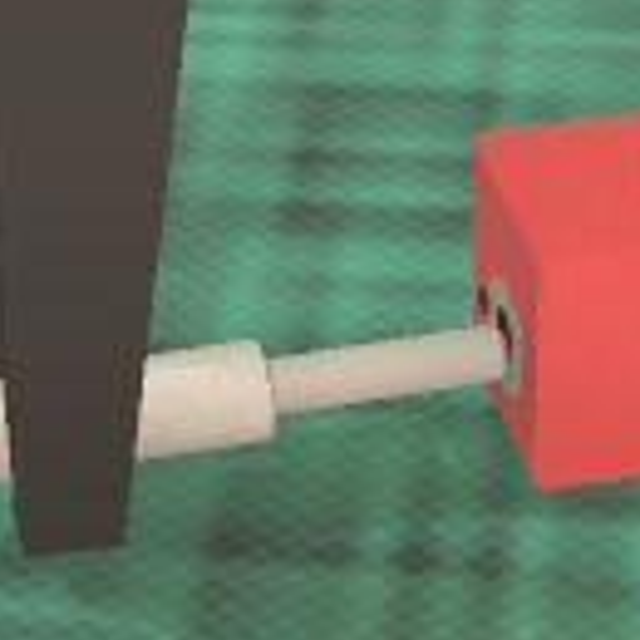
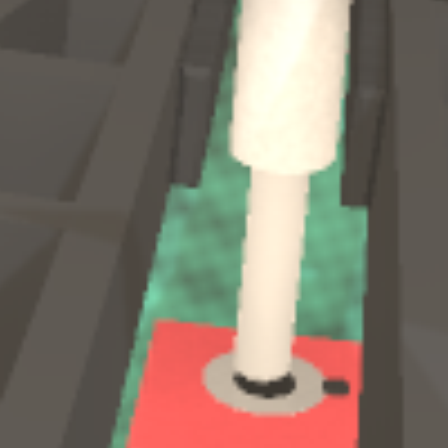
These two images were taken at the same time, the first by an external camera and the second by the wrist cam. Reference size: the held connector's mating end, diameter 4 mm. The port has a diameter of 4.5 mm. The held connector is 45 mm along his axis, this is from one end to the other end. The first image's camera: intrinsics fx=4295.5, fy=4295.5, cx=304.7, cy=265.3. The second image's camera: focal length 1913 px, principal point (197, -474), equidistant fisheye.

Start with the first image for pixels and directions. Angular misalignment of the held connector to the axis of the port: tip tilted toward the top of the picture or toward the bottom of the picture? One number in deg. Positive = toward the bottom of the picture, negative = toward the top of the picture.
-1.0
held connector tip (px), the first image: (503, 350)
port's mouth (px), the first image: (504, 336)
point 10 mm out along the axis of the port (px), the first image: (369, 355)
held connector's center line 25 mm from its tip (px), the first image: (164, 404)
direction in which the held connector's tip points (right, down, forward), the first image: [0.97, -0.15, 0.20]
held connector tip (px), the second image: (261, 372)
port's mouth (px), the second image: (265, 381)
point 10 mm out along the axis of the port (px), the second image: (280, 262)
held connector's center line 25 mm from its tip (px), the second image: (291, 58)
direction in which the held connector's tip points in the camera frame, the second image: [-0.07, 0.99, 0.11]
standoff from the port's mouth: 0.2 mm
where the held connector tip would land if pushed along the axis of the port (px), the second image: (260, 374)
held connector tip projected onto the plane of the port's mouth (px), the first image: (506, 350)
